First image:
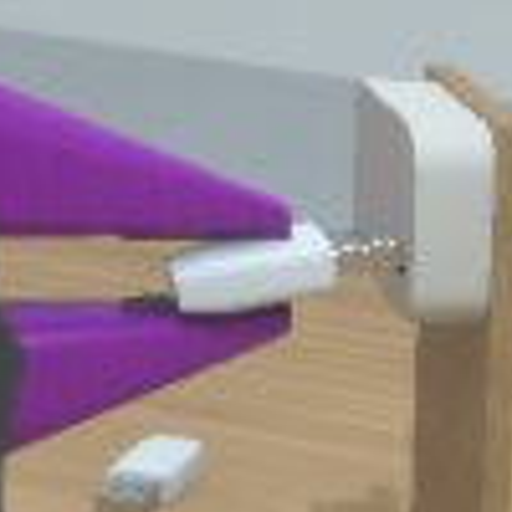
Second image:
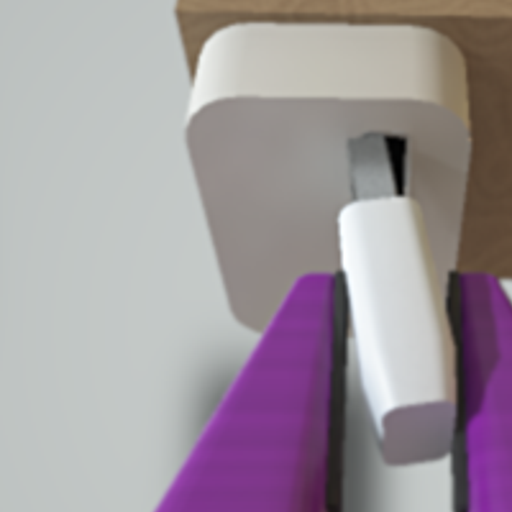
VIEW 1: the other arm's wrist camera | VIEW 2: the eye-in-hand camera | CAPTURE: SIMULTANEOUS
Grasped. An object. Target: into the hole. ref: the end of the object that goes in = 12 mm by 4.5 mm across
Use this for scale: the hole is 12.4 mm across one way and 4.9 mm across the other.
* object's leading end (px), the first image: [394, 243]
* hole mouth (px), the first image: [397, 256]
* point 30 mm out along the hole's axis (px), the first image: [216, 259]
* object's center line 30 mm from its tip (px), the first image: [216, 276]
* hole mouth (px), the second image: [386, 172]
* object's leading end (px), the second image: [366, 172]
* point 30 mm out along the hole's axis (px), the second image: [383, 380]
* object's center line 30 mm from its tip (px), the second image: [406, 374]
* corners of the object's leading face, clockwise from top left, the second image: [345, 137], [383, 133], [385, 204], [350, 208]
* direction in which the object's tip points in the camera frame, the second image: [-0.16, -0.80, 0.58]
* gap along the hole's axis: 0.7 mm
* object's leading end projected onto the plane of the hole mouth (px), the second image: [366, 168]
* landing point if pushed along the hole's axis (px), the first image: [398, 243]

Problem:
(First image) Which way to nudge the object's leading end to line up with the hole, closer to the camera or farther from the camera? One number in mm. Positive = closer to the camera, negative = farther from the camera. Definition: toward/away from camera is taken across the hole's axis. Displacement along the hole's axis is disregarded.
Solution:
-1.3

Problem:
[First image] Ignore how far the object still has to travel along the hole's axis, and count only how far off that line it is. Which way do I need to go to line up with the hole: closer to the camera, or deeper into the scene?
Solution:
Deeper into the scene.

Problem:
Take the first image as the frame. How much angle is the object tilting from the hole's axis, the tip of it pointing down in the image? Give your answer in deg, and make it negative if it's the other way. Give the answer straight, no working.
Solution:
-9.4

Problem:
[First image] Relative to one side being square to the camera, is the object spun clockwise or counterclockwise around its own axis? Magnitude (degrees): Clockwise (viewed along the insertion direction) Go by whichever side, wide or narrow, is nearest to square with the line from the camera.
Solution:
Hard to tell from this view: probably between 24.0° clockwise and 11.0° counterclockwise. A closer look or another angle would help.

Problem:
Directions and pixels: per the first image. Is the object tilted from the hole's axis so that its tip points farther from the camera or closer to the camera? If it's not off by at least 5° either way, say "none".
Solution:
none

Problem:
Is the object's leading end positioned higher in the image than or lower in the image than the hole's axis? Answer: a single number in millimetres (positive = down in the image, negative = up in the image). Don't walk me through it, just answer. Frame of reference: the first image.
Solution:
-2.2

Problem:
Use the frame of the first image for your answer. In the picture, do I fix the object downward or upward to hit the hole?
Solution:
Fix it downward in the picture.
